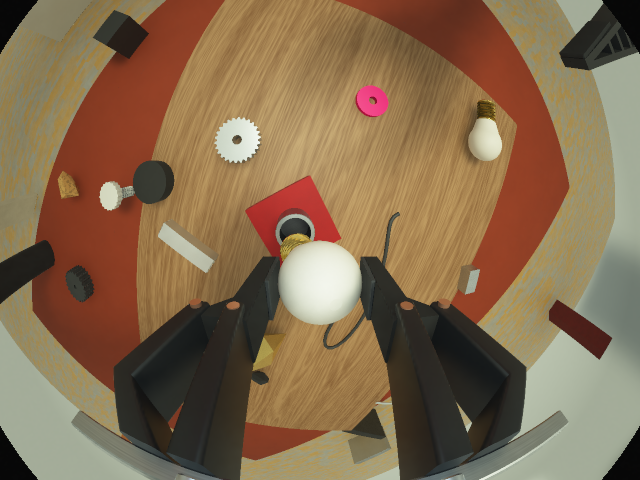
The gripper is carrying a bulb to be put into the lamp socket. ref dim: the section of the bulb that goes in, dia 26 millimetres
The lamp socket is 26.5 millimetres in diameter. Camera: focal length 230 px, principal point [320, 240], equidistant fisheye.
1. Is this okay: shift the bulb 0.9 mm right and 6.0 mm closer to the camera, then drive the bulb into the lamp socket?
No. Swing the bulb's tail end 11° left, pivoting on its leading end. Then make that move, and slide it straight in.
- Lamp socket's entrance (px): [295, 233]
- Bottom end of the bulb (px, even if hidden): [296, 249]
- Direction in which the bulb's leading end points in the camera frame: [-0.32, -0.29, 0.90]
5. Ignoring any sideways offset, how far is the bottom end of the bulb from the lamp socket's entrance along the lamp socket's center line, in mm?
Hard to tell from this far: about 19 to 39 mm. A closer look would settle it.
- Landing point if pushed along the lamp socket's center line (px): [295, 240]
